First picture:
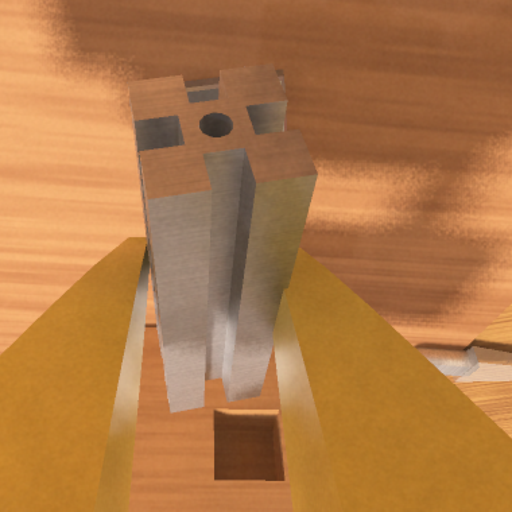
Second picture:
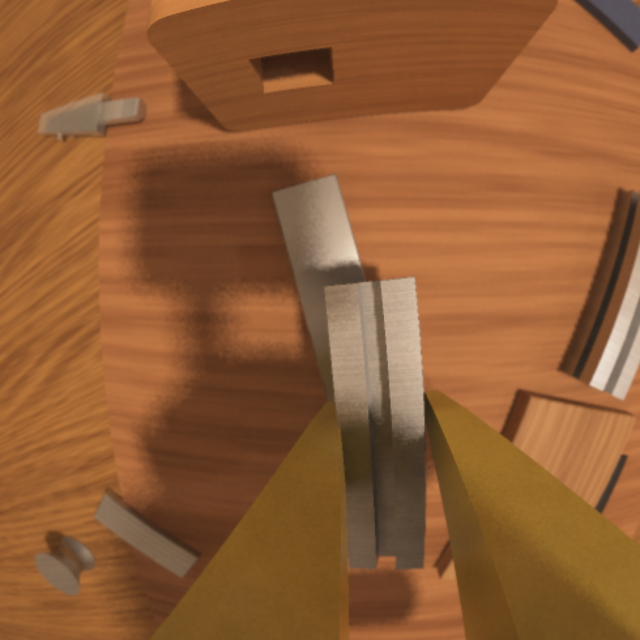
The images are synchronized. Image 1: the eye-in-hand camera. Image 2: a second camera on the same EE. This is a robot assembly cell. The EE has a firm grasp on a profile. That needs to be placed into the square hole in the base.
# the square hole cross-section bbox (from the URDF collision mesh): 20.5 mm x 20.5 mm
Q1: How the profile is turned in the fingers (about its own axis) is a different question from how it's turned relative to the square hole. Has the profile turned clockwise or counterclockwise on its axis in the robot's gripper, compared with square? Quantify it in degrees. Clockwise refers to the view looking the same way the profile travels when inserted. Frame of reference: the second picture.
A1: Counterclockwise, 11.0°
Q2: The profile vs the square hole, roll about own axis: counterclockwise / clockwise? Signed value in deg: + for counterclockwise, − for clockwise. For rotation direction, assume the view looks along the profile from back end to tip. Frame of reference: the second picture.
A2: 11.0
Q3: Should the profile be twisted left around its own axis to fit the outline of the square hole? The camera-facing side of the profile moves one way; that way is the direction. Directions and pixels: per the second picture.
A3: No
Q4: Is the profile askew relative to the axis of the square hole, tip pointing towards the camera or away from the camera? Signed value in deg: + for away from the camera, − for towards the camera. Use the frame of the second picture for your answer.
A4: 2.2
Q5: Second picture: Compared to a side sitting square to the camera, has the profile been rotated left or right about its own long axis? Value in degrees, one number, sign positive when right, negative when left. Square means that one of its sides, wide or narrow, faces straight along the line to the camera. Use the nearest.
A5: -6.6
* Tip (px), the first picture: (206, 361)
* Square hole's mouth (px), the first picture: (247, 443)
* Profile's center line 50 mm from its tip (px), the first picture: (211, 242)
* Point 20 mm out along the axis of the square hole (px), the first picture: (253, 421)
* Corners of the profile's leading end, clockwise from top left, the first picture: (157, 328), (239, 314), (259, 396), (170, 413)
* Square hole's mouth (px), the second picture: (294, 71)
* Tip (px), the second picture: (373, 281)
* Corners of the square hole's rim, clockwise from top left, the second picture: (248, 59), (331, 47), (334, 83), (264, 93)
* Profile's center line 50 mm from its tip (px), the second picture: (387, 470)
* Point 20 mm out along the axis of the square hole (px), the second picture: (302, 140)
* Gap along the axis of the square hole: 56.6 mm
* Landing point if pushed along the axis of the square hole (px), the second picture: (345, 67)
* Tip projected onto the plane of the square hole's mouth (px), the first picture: (203, 439)
